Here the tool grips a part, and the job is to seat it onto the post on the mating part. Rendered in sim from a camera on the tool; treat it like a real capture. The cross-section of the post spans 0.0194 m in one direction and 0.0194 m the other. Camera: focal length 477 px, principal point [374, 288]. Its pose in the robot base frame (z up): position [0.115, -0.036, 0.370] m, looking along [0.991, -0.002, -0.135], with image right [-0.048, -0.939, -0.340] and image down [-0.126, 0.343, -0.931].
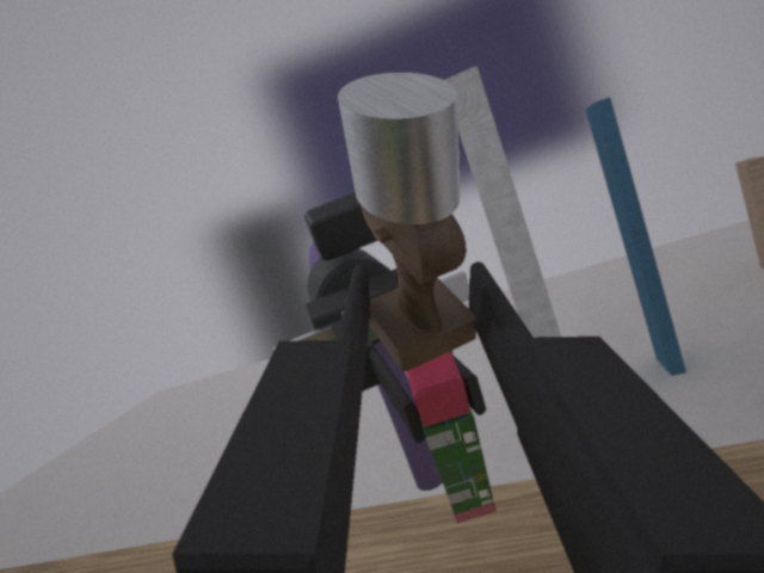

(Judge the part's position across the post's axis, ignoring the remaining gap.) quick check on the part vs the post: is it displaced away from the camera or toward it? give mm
toward the camera, 5.8 mm

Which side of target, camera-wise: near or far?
Near.

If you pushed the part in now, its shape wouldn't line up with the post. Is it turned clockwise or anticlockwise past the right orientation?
It's turned anticlockwise past it.

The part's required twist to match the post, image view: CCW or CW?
CW

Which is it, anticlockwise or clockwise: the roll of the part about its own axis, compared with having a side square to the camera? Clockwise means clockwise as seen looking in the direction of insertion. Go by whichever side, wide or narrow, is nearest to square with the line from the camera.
Anticlockwise

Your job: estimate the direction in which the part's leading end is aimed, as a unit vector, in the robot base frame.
[0.52, 0.13, -0.84]

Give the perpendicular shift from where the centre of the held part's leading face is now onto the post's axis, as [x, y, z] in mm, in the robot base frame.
[5.0, 0.0, 3.1]

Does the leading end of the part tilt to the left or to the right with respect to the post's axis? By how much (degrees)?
Left, 7.4 degrees

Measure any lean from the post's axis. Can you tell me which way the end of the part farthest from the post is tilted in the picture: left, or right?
Right

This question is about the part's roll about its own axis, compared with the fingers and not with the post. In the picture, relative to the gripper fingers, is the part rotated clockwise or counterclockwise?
It's rotated counterclockwise.
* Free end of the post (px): [431, 369]
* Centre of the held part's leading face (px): [420, 329]
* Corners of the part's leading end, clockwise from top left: [367, 321], [434, 292], [478, 338], [403, 373]
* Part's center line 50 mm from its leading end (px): [406, 201]
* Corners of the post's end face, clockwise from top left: [407, 360], [444, 348], [456, 378], [416, 390]
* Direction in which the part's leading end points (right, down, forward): [0.14, 0.76, 0.63]
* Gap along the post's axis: 28.7 mm
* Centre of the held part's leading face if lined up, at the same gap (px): [415, 318]
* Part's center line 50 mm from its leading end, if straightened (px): [384, 208]
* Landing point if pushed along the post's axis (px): [435, 380]
